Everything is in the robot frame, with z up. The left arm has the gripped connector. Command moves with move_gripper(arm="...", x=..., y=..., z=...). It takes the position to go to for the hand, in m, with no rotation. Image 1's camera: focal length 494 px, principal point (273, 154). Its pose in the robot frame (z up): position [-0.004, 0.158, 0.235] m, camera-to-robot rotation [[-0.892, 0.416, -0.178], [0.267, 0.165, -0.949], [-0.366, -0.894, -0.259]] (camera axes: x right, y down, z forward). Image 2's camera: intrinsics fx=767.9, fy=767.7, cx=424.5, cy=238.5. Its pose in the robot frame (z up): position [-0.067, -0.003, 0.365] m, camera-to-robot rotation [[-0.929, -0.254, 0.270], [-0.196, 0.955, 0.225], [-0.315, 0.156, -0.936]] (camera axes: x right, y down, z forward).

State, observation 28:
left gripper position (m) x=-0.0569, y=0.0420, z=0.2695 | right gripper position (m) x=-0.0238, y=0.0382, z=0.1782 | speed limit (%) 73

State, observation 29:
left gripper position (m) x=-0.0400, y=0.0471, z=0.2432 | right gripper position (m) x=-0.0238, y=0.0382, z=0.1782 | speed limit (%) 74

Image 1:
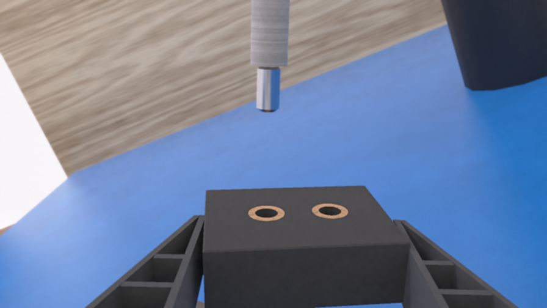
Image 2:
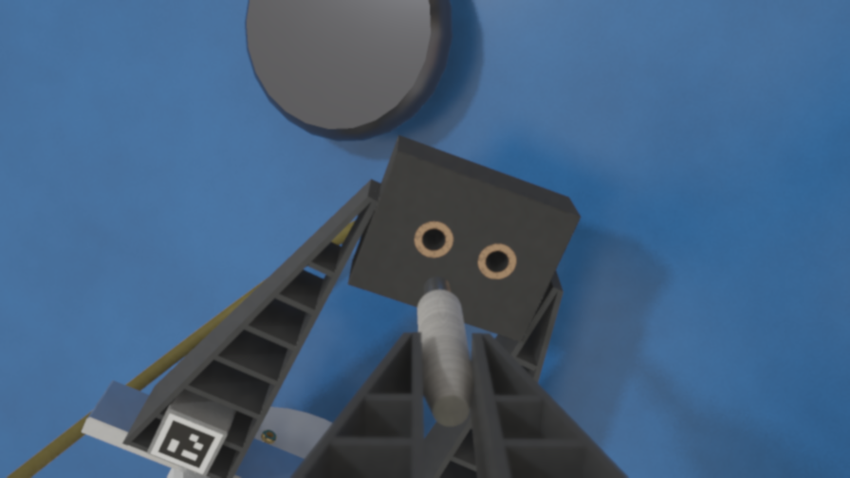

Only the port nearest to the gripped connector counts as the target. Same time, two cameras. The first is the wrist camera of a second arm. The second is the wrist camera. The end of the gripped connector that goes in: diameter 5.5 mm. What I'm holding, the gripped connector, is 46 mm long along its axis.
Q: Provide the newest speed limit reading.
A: 74%
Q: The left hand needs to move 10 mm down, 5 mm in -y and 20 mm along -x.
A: move_gripper(arm="left", x=-0.0600, y=0.0421, z=0.2332)
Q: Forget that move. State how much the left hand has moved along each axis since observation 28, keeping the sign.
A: x=0.0169, y=0.0051, z=-0.0263
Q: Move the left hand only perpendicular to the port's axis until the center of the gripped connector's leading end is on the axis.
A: move_gripper(arm="left", x=-0.0400, y=0.0469, z=0.2432)
